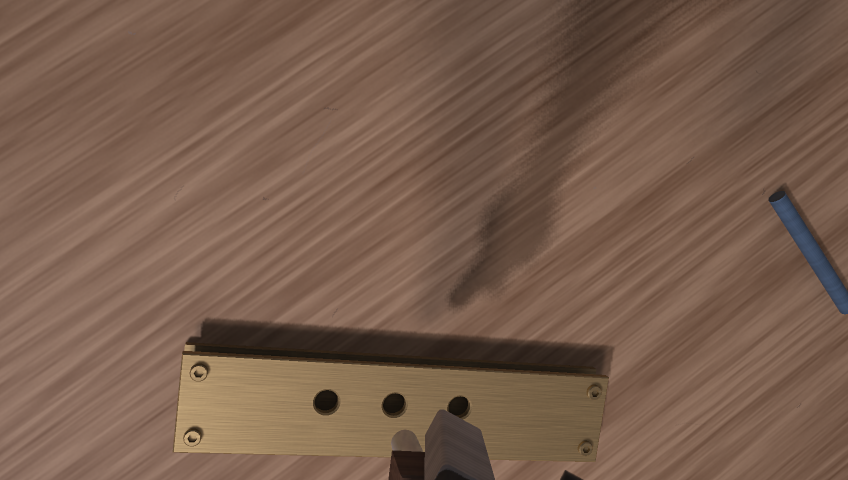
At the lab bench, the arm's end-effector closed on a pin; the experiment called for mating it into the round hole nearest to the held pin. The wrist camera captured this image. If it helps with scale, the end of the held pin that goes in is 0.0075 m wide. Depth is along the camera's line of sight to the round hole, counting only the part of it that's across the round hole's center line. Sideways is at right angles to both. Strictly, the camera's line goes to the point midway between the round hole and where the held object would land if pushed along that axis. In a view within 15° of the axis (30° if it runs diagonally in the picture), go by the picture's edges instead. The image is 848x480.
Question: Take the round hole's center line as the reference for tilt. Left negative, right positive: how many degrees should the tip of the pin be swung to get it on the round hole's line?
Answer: -2°

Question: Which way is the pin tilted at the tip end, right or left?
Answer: Right

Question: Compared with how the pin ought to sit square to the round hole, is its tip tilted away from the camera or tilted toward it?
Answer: Away from the camera

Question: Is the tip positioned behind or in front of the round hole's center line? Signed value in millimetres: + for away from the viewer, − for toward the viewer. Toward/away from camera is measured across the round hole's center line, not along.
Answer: -3.9

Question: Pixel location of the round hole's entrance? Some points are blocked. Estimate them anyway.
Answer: [394, 405]

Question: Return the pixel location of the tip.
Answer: [404, 442]

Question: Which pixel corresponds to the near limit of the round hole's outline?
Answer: [389, 395]

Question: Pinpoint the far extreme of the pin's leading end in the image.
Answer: [410, 453]

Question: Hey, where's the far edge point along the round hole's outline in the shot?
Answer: [399, 414]

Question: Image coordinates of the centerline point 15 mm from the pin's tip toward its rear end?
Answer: [413, 464]

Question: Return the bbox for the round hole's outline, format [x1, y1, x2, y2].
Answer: [383, 393, 406, 416]

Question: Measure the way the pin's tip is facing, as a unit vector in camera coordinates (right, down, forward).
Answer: [-0.18, -0.09, 0.98]

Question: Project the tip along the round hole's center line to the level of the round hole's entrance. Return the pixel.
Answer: [382, 399]

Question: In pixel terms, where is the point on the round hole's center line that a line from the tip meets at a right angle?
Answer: [418, 449]

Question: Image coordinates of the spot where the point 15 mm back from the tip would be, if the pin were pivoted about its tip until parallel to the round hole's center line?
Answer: [416, 465]
